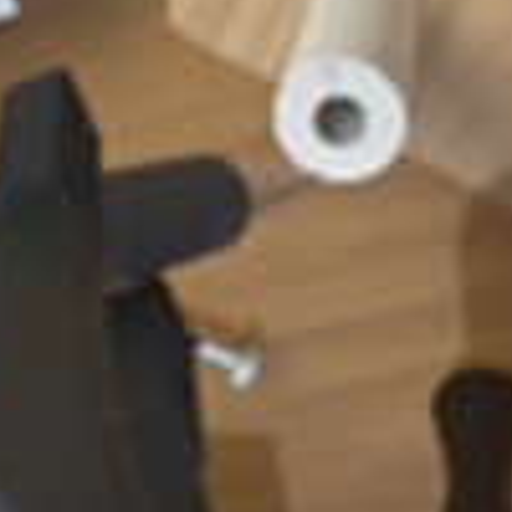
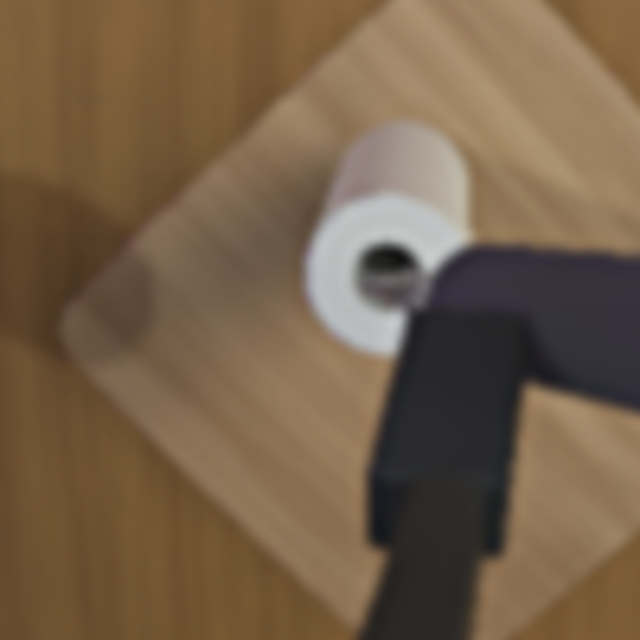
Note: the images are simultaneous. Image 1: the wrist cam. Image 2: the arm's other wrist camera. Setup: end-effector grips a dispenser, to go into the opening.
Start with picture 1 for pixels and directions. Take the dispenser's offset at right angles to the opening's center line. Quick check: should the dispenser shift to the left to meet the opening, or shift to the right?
It should shift to the right.

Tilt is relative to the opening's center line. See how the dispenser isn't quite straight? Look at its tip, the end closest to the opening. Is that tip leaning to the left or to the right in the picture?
Right

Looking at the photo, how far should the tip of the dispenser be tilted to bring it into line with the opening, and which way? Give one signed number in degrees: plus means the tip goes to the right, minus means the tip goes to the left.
-21.7°

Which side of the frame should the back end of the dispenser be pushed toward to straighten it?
Right

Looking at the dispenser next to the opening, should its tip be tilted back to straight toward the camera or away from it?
Its tip should be tilted back toward the camera.

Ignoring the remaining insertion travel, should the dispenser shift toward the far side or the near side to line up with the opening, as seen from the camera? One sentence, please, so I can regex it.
It should shift toward the near side.
